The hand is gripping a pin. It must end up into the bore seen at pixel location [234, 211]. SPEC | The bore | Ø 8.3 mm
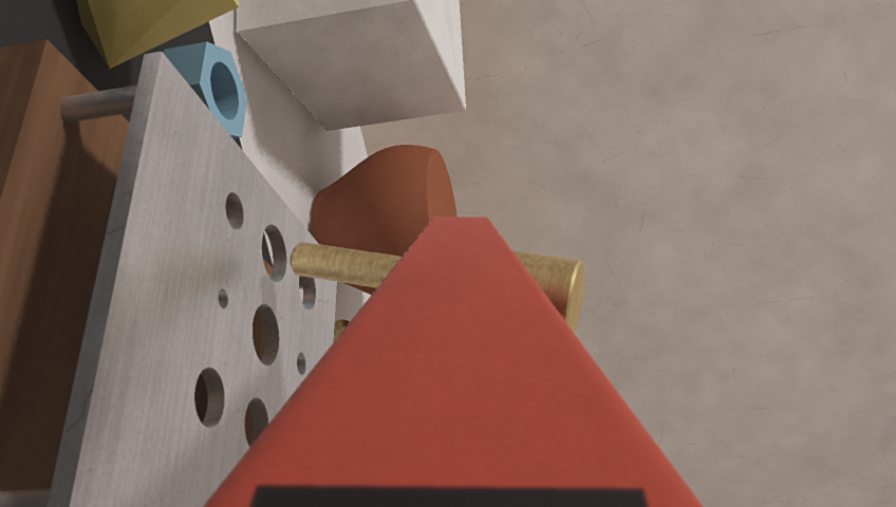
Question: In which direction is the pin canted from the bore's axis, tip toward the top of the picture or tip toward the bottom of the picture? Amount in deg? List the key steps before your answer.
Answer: Tip at (295,257)
50 mm back along its center line: (506,290)
If it were straight, that would be at (512,232)
The difference has a component of 54.3 px toward the bottom of the picture
At about 4.69 px/mm, that's 54.3 / 4.69 = 11.6 mm
Its back end leans asin(11.6 / 50) = 13° that way, so its tip points toward the top of the picture
Answer: Up, 13°
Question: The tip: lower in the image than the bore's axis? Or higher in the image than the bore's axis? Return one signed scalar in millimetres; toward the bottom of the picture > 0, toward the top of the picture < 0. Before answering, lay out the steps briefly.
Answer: Tip at (295,257), bore at (234,211)
Gap along the axis ≈ 7.9 mm
Pushed straight in, it lands at (263,261)
Its miss has a component of 53.5 px toward the bottom of the picture
Scale that way ≈ 4.48 px/mm
Offset = 53.5 / 4.48 = 11.9 mm
Answer: 11.9
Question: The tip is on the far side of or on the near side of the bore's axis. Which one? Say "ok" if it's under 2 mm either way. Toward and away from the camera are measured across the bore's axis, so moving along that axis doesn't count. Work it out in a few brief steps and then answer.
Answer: Tip at (295,257), bore at (234,211)
Gap along the axis ≈ 7.9 mm
Pushed straight in, it lands at (263,261)
Its miss has a component of 21.8 px to the far side
Scale that way ≈ 1.97 px/mm
Offset = 21.8 / 1.97 = 11.1 mm
Answer: Far side
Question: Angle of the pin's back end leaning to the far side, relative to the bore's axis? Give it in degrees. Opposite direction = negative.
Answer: -8
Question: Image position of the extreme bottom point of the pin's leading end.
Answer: (294,269)
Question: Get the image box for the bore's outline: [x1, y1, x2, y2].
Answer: [225, 192, 243, 230]
